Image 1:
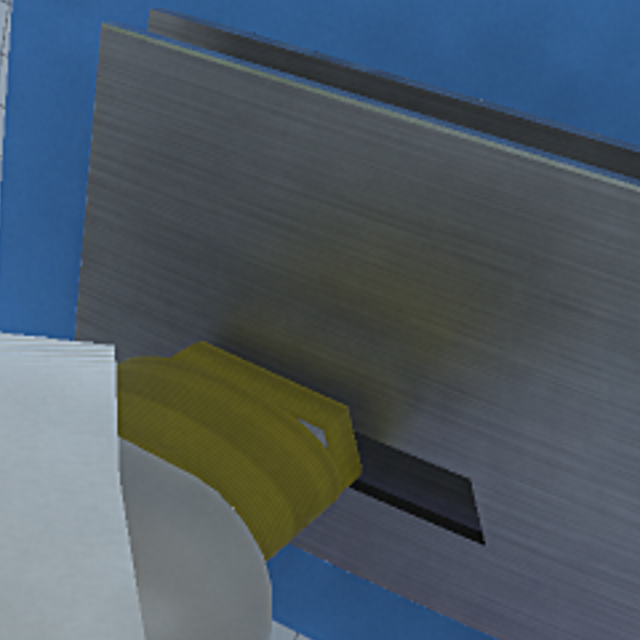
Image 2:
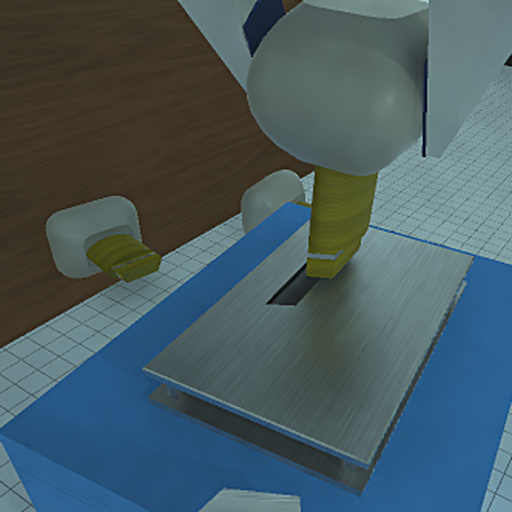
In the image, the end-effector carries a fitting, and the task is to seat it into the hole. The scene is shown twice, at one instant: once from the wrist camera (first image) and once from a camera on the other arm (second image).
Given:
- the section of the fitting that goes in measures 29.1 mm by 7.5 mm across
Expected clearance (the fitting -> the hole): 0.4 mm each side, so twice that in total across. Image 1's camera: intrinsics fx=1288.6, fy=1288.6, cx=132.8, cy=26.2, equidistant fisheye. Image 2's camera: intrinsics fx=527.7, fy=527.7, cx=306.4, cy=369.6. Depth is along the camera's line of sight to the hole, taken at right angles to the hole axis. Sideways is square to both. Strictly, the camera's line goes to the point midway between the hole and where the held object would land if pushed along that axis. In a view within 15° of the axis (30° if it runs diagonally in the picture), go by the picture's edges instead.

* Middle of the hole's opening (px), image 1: [381, 472]
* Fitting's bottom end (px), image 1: [269, 397]
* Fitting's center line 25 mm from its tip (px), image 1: [147, 483]
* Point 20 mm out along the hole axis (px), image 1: [297, 552]
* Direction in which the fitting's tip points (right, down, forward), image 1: [0.60, -0.15, 0.78]
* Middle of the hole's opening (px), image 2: [300, 284]
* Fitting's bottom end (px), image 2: [336, 260]
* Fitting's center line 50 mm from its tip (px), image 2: [358, 94]
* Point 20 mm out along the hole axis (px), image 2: [304, 225]
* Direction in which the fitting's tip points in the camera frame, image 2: [-0.08, 0.73, 0.68]
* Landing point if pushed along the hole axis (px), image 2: [335, 266]
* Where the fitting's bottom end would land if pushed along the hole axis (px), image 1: [278, 390]
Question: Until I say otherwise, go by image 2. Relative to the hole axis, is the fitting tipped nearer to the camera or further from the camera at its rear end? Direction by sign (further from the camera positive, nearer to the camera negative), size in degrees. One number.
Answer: 0
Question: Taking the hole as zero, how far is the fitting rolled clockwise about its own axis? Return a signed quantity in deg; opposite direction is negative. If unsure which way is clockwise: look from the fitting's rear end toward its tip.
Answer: +1
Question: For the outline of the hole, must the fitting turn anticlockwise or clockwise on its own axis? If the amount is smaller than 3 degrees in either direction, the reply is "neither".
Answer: neither
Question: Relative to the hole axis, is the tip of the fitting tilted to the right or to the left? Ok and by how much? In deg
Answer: Left, 1 degree
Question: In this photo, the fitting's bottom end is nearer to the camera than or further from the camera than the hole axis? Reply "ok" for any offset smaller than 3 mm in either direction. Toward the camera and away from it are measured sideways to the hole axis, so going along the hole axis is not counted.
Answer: Further
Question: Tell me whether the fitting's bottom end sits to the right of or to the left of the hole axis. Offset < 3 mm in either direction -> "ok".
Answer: Right
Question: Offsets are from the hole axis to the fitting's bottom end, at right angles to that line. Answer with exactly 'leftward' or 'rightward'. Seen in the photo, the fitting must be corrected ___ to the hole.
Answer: leftward
